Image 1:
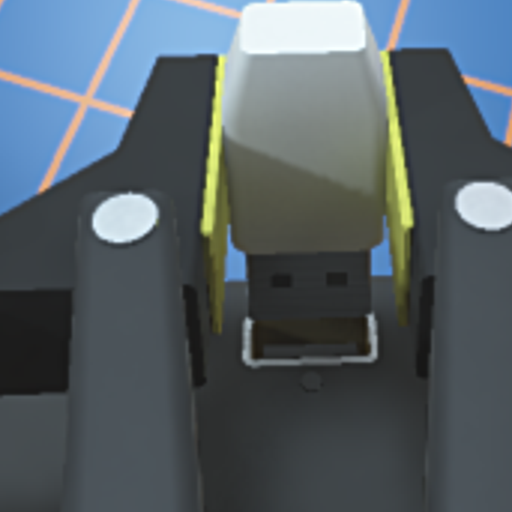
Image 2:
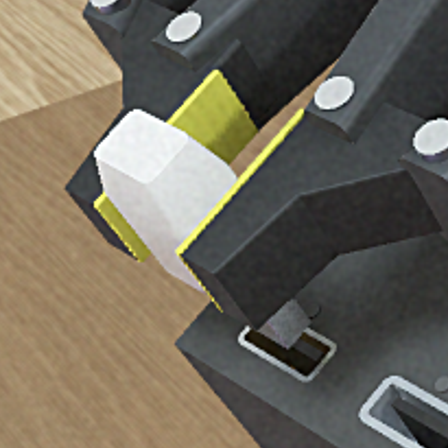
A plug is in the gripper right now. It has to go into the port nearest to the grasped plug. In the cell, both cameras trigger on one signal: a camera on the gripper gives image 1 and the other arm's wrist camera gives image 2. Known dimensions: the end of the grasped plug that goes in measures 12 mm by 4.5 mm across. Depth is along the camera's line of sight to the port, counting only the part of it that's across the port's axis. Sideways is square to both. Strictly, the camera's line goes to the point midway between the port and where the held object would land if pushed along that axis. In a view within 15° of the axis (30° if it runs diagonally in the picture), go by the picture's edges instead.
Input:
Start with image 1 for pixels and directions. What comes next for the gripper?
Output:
It's lined up and straight, so slide it straight in.
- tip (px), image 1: (309, 301)
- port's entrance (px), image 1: (310, 337)
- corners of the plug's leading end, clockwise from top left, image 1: (250, 285), (367, 280), (370, 317), (248, 322)
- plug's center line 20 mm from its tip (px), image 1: (305, 150)
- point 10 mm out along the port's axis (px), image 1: (309, 269)
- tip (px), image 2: (268, 317)
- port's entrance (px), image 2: (286, 343)
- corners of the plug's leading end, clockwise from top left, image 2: (248, 285), (313, 322), (289, 350), (225, 312)
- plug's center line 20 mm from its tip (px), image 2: (196, 220)
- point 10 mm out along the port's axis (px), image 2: (252, 298)
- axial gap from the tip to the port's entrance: 5.7 mm
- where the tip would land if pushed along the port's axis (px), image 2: (287, 342)
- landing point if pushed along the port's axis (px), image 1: (310, 339)
